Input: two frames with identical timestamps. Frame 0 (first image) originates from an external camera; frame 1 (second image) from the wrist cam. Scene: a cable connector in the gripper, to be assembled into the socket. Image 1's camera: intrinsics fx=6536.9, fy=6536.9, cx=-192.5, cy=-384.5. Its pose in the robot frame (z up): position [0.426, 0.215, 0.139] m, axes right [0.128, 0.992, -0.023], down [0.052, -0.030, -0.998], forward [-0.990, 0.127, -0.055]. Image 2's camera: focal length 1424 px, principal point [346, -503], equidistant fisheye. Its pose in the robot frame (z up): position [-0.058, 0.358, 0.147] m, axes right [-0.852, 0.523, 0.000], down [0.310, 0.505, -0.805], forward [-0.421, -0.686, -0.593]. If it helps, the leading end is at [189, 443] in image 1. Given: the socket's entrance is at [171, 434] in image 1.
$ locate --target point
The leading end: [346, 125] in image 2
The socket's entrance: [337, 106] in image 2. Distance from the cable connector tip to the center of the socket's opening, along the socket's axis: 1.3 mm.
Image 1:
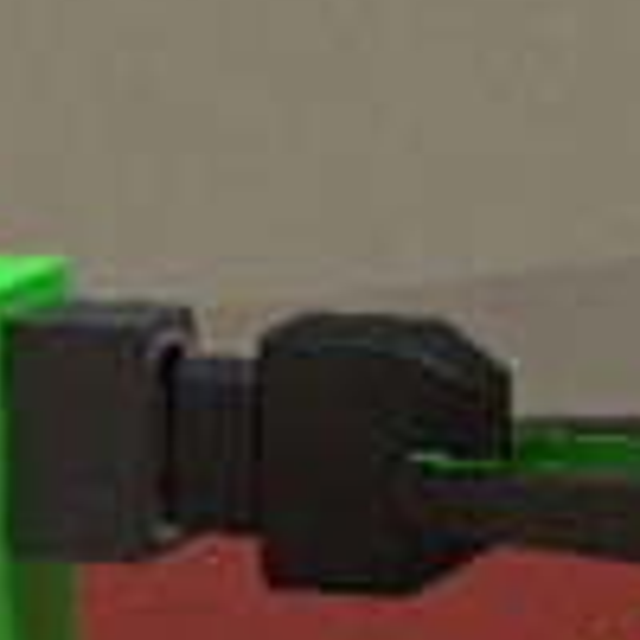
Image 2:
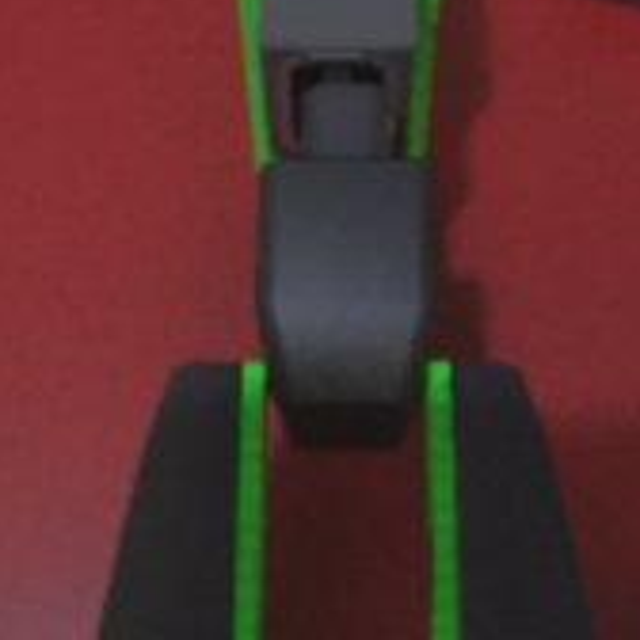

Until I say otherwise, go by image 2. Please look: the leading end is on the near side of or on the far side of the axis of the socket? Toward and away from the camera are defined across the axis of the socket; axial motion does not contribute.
Far side
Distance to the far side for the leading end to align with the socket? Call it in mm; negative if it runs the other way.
-0.9
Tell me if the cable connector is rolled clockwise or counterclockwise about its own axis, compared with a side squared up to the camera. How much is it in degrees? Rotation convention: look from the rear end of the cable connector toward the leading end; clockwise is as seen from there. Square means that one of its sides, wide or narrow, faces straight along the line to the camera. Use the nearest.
0°
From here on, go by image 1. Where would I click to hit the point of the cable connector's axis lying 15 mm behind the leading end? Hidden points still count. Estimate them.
[366, 453]
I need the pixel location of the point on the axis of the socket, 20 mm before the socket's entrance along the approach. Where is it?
[407, 447]
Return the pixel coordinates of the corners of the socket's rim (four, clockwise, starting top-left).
[152, 351], [186, 336], [189, 515], [156, 533]
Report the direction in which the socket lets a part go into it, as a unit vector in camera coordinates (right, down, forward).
[-0.91, 0.00, 0.41]
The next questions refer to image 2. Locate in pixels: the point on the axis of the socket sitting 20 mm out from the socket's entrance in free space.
[336, 335]
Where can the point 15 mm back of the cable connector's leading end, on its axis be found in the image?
[346, 294]
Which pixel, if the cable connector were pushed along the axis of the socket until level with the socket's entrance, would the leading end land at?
[346, 111]
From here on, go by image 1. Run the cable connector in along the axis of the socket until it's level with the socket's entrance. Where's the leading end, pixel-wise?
[175, 443]
